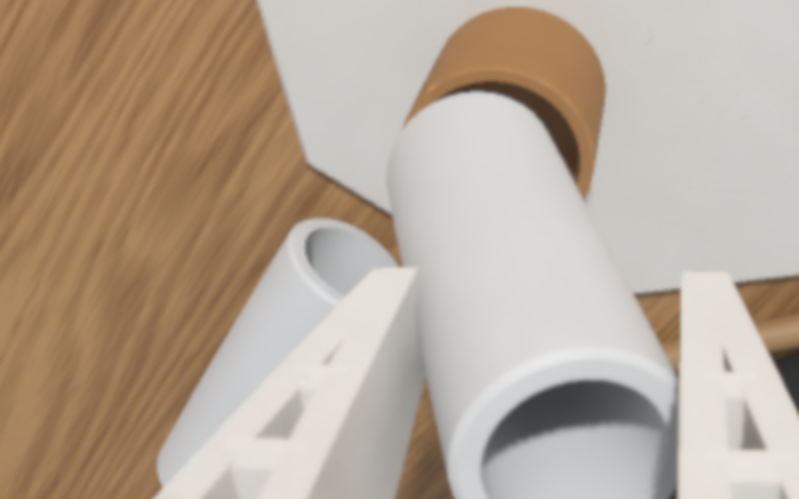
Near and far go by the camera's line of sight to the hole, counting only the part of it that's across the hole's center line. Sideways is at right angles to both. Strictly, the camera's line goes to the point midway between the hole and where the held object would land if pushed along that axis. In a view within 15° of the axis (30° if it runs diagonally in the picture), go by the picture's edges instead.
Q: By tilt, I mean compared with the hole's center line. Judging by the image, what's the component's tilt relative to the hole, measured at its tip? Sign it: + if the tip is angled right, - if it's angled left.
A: -16°

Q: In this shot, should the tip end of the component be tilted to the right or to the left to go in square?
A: It should be tilted to the right.

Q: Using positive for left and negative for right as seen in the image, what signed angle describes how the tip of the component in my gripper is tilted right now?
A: 16°

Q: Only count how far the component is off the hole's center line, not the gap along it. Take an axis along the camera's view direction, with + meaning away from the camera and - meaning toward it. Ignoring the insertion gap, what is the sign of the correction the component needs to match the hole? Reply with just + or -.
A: +

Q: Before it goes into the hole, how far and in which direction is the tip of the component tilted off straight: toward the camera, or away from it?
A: 8° away from the camera

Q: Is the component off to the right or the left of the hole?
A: It's off to the left.
